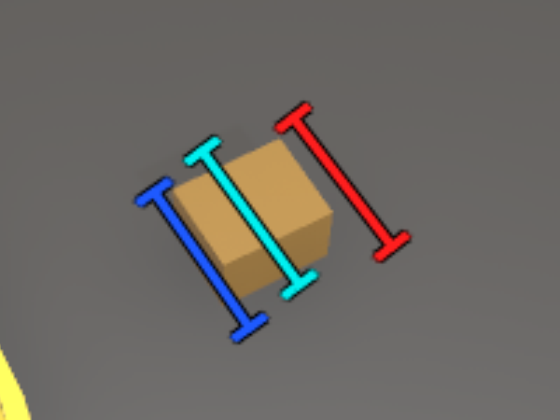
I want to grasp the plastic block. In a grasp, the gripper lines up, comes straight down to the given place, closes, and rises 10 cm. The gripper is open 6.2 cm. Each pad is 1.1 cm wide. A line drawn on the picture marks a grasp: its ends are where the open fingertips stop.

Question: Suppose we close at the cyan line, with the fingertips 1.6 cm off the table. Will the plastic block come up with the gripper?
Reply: Yes
